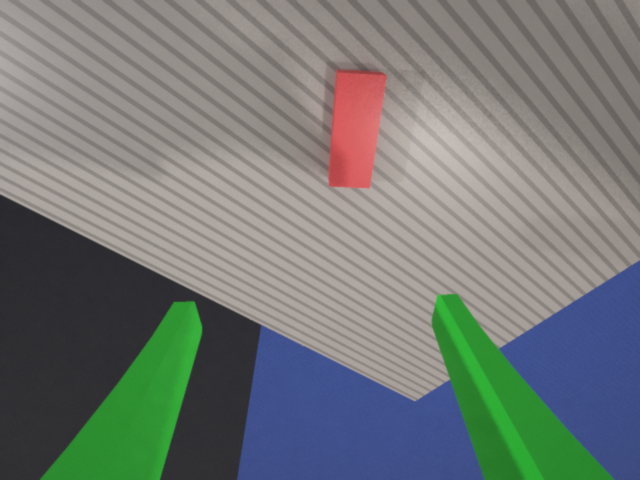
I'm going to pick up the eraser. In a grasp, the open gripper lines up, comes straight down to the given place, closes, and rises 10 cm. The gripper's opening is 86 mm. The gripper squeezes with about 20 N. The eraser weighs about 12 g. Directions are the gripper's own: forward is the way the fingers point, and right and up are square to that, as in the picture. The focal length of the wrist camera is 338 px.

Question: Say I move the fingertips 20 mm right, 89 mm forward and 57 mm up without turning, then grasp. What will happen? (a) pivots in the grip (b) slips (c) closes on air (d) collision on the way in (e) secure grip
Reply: e
